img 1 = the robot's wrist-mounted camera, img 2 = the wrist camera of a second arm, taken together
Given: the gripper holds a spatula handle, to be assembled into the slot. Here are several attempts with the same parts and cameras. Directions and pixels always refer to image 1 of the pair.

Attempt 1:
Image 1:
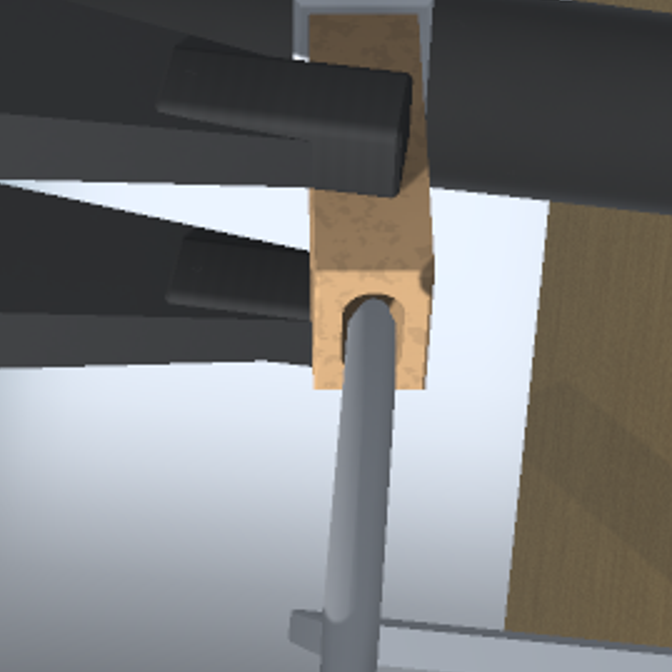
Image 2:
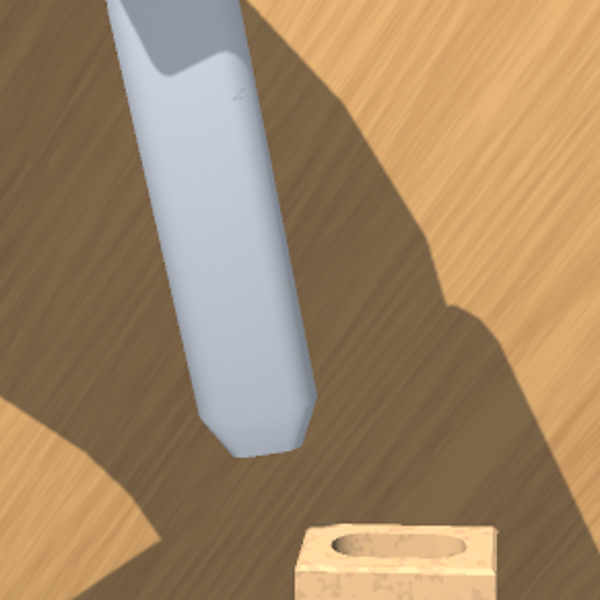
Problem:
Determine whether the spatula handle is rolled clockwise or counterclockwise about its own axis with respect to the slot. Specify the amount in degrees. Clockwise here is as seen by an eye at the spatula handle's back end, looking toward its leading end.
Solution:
2° counterclockwise
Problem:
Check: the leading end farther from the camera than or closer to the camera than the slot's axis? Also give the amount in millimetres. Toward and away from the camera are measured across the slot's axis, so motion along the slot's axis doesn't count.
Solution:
11 mm closer
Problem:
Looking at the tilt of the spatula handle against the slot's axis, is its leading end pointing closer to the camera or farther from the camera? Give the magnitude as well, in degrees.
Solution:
10° farther
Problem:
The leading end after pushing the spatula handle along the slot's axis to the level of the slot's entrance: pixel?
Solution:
(371, 253)
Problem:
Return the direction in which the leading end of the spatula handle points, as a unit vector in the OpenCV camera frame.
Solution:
[0.06, -0.71, 0.70]

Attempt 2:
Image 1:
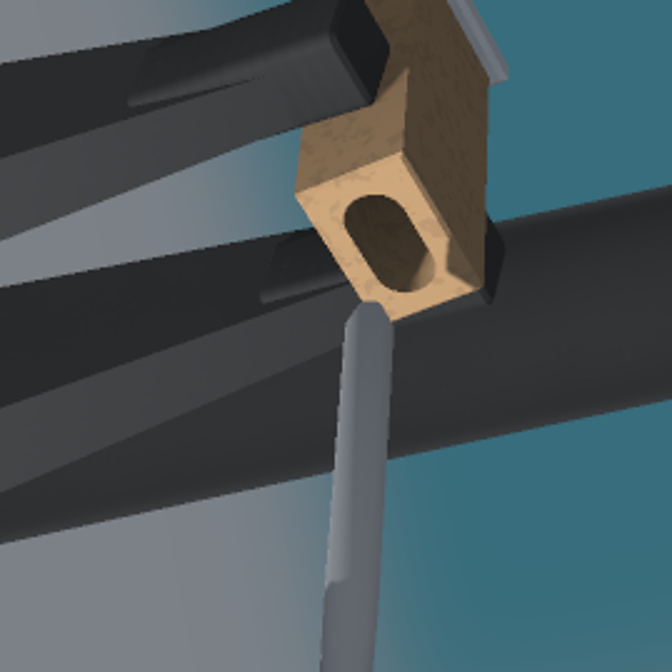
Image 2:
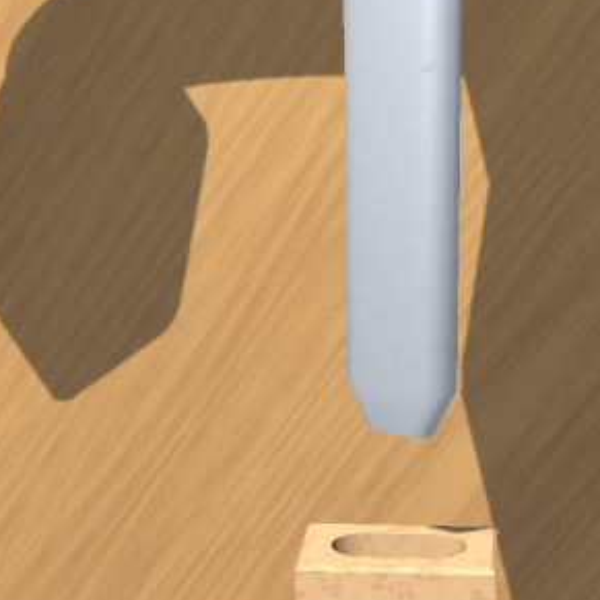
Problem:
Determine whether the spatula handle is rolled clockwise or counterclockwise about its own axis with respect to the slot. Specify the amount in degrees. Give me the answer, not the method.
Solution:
31° clockwise
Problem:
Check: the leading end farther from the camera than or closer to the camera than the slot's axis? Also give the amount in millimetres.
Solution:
1 mm farther
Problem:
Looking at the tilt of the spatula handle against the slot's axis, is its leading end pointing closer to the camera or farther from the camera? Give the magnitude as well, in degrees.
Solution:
0°
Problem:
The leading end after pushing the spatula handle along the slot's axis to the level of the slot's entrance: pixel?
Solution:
(375, 252)
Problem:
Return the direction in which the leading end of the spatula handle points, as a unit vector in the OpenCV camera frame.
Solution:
[0.05, -0.71, 0.70]

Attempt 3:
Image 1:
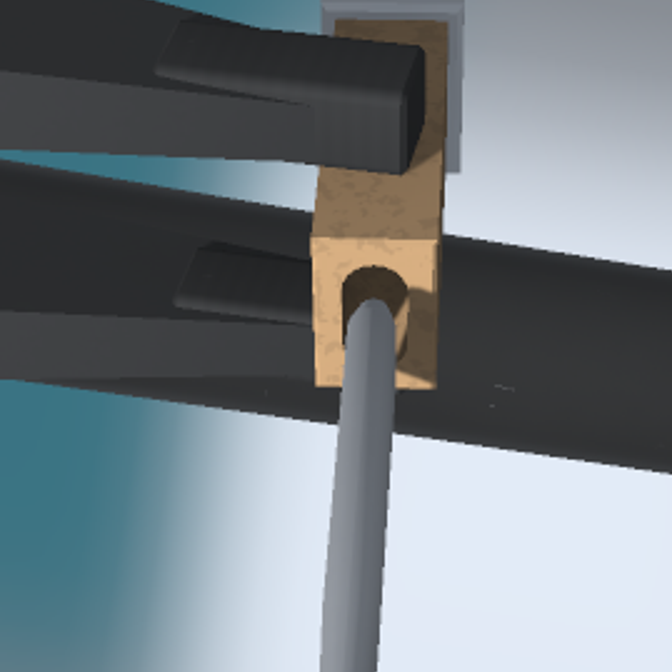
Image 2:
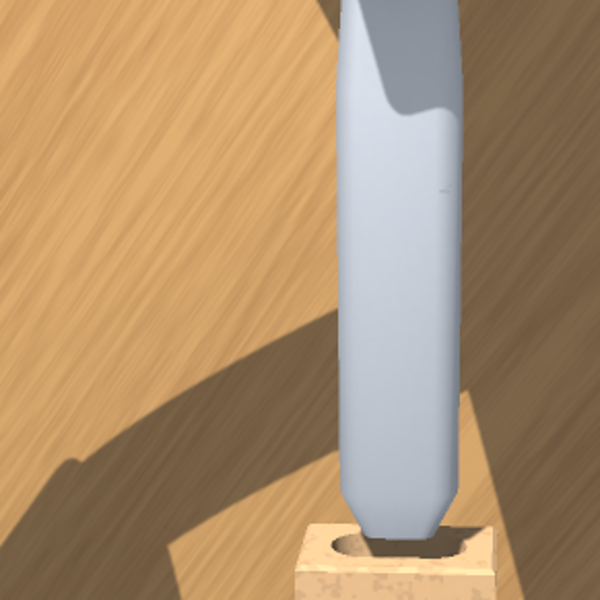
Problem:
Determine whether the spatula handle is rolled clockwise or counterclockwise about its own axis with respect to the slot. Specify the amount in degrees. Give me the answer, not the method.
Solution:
0°
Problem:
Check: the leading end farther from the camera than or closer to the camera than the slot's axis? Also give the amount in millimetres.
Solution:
0 mm
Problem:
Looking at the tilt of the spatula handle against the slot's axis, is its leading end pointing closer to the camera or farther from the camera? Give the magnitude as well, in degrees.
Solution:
0°
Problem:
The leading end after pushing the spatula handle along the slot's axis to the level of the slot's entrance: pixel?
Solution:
(374, 318)
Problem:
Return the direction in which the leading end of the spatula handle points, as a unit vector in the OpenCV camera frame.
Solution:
[0.06, -0.71, 0.70]

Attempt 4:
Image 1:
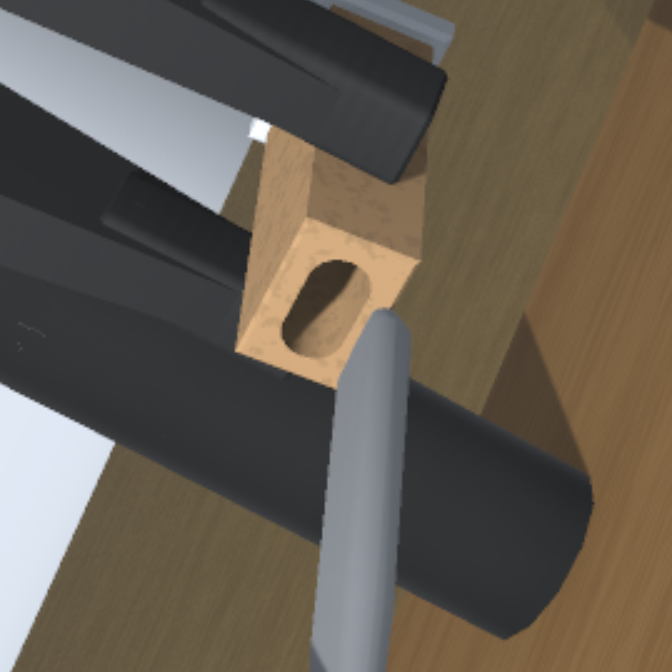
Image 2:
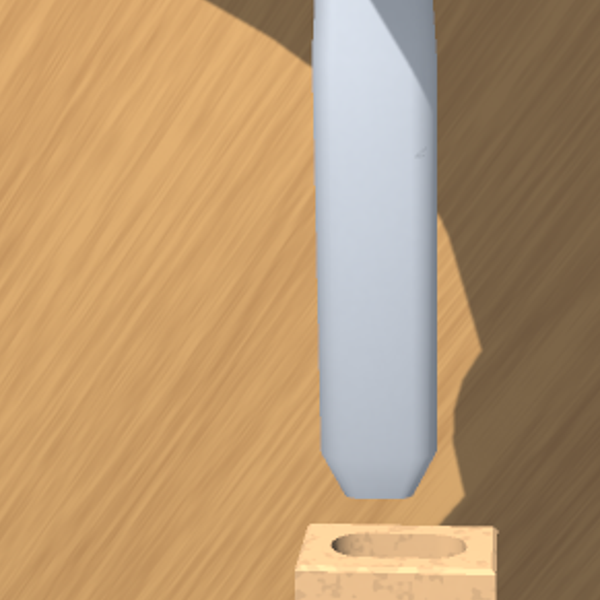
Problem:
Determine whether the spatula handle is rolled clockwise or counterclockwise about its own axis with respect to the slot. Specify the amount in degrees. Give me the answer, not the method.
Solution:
1° counterclockwise
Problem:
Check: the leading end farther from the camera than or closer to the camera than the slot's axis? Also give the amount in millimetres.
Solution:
0 mm
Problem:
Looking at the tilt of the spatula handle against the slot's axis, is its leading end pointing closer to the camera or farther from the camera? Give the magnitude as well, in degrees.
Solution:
1° farther
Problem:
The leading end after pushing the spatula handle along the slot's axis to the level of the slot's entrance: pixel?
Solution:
(378, 311)
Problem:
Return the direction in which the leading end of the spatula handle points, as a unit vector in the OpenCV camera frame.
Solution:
[0.06, -0.70, 0.71]

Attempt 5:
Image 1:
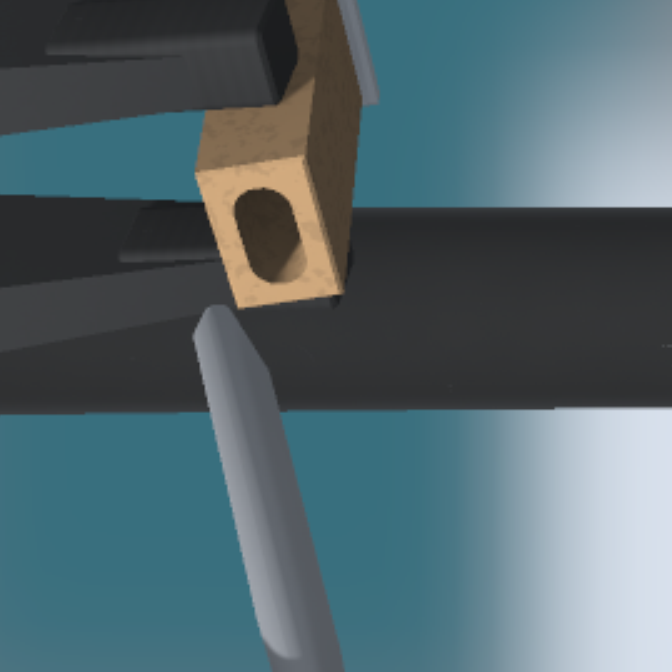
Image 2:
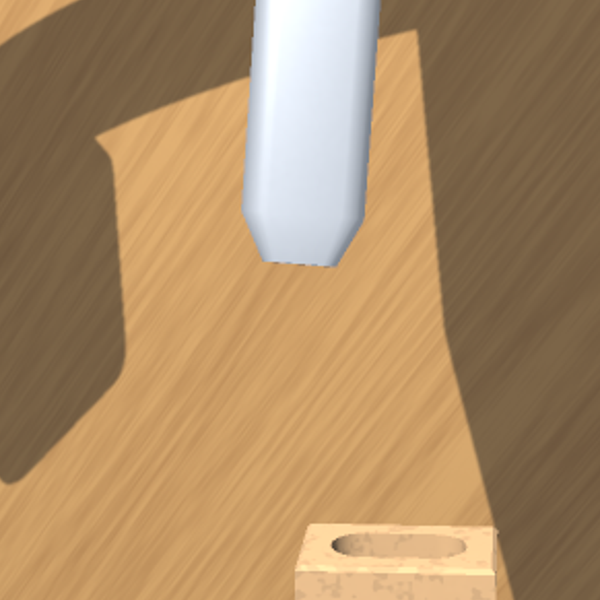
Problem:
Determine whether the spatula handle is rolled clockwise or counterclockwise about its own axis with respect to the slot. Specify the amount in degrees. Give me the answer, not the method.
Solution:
11° counterclockwise
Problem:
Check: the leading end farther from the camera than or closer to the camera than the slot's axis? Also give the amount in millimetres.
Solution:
8 mm closer
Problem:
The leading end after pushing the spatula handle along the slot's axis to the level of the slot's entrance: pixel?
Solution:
(249, 168)
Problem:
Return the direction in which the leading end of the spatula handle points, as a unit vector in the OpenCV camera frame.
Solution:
[-0.18, -0.70, 0.69]

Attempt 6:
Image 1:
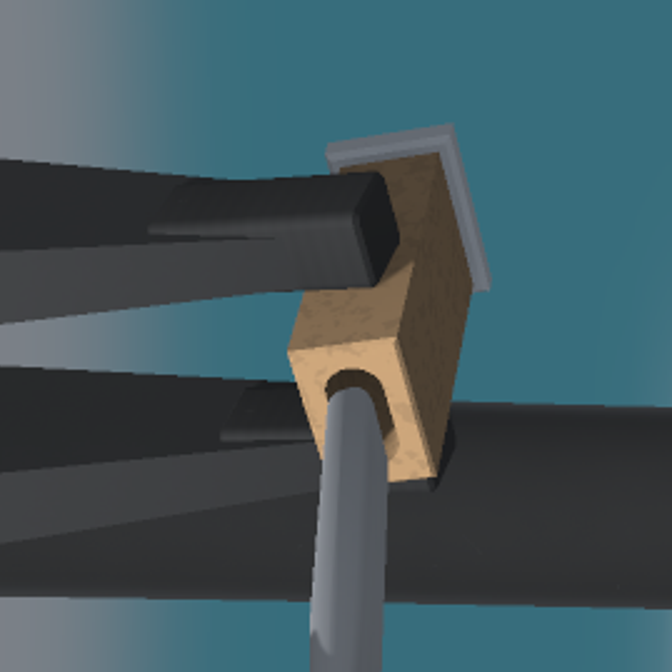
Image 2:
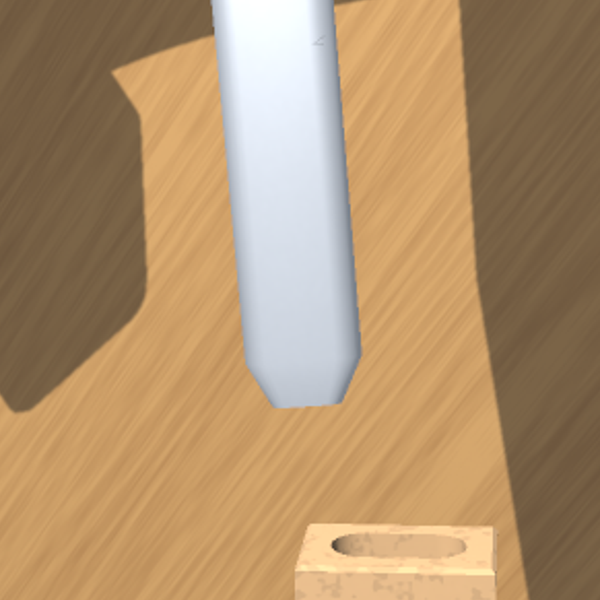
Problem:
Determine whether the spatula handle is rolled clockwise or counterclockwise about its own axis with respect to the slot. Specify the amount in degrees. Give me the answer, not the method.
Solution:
1° clockwise
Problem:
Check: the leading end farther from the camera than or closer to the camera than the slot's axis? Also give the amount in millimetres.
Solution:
9 mm closer
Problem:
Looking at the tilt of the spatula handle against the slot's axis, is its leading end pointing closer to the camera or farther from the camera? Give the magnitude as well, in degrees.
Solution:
8° farther
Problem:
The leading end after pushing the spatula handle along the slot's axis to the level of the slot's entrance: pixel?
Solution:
(376, 344)
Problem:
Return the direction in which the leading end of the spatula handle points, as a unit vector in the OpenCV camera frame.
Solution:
[0.04, -0.56, 0.83]
